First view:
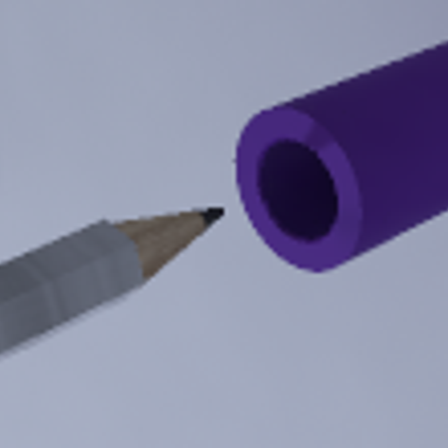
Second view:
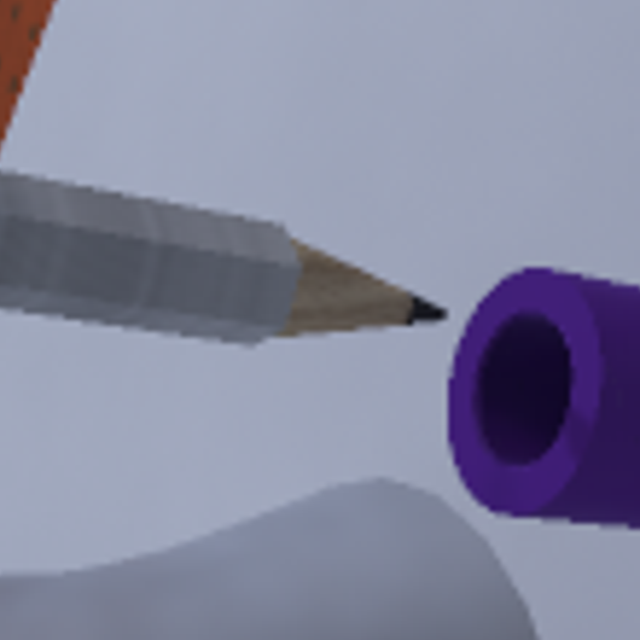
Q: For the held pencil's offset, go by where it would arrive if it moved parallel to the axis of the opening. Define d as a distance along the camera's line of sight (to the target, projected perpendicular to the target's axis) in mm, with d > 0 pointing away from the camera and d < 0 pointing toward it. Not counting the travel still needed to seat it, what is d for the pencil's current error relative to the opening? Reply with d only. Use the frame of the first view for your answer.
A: 4.9

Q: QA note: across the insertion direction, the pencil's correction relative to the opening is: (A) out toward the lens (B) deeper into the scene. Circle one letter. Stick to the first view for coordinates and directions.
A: A
